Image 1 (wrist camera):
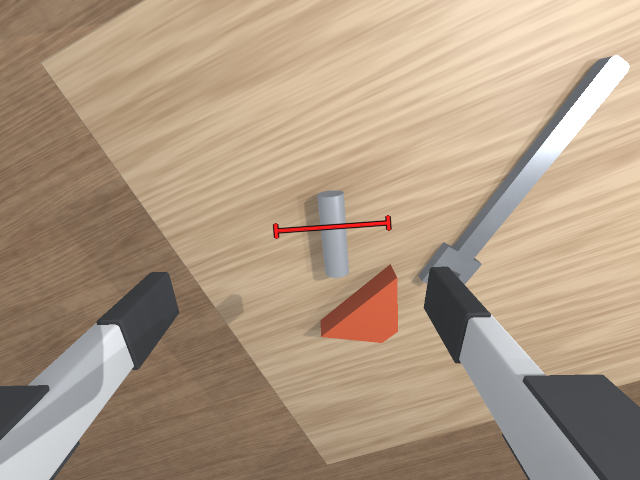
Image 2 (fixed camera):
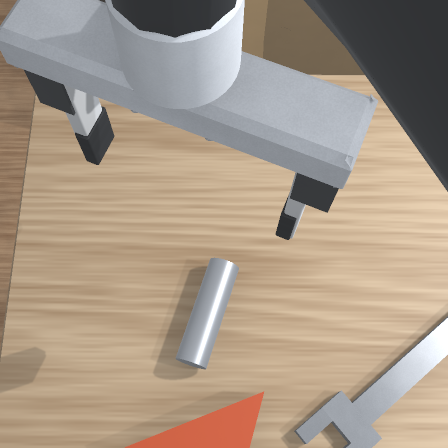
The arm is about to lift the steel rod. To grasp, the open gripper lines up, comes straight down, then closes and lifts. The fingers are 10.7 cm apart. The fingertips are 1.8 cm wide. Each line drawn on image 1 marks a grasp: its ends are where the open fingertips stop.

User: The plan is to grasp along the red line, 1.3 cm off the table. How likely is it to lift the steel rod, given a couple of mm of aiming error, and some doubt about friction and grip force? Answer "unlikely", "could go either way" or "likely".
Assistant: likely

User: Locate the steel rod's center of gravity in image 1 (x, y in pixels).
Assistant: (334, 235)
